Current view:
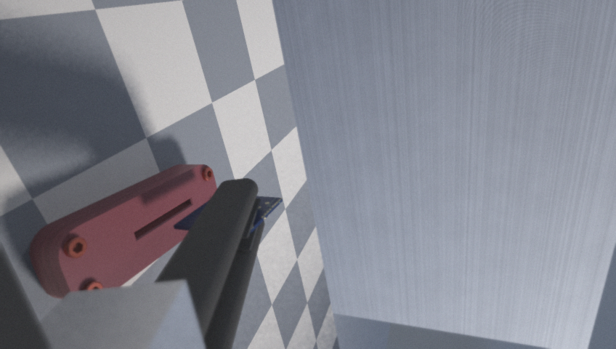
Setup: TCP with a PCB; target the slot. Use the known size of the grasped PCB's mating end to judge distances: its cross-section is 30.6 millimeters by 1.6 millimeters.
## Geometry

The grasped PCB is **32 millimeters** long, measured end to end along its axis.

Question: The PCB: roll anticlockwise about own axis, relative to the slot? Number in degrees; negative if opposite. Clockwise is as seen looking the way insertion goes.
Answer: +1
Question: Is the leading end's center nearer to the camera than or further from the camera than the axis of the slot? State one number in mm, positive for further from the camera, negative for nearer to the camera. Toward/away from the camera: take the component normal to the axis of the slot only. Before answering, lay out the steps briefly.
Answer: Leading end at [198, 209], slot at [166, 216]
Gap along the axis ≈ 9.2 mm
Pushed straight in, it lands at [180, 208]
Its miss has a component of 13.3 px further from the camera
Scale that way ≈ 1.73 px/mm
Offset = 13.3 / 1.73 = 7.7 mm
Final answer: +7.7
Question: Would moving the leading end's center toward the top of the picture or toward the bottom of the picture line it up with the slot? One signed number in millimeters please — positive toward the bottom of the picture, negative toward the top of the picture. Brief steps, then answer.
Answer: Leading end at [198, 209], slot at [166, 216]
Gap along the axis ≈ 9.2 mm
Pushed straight in, it lands at [180, 208]
Its miss has a component of 9.1 px toward the top of the picture
Scale that way ≈ 2.42 px/mm
Offset = 9.1 / 2.42 = 3.8 mm
Final answer: +3.8
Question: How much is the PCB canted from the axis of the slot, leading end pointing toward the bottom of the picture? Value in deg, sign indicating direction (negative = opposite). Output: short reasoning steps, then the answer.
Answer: Leading end at [198, 209]
30 mm back along its center line: [261, 215]
If it were straight, that would be at [260, 213]
The difference has a component of 2.2 px toward the bottom of the picture
At about 2.6 px/mm, that's 2.2 / 2.6 = 0.8 mm
Its back end leans asin(0.8 / 30) = 2° that way, so its leading end points toward the top of the picture
Final answer: -2
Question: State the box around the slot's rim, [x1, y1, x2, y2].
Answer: [134, 198, 192, 239]
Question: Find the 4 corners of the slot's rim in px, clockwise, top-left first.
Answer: [134, 232], [190, 198], [192, 204], [136, 239]
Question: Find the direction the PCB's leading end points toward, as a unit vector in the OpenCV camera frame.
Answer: [-0.94, -0.05, 0.35]
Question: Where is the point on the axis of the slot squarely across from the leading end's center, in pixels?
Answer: [184, 218]
